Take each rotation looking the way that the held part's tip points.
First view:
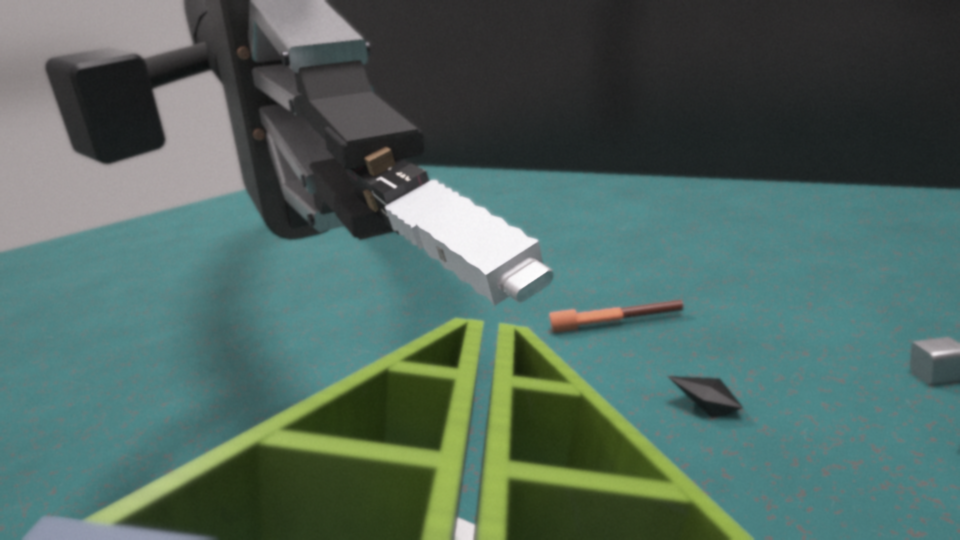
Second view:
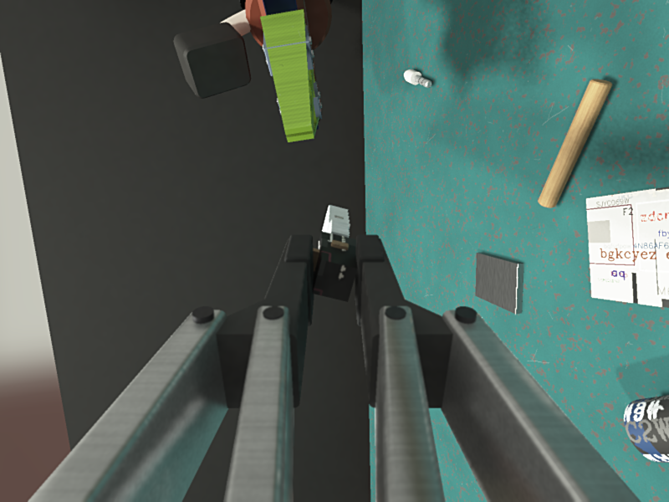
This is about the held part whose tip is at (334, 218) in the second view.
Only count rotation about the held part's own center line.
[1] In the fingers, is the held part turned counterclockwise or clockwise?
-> clockwise
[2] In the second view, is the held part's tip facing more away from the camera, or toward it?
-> away
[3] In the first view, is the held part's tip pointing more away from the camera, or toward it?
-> toward
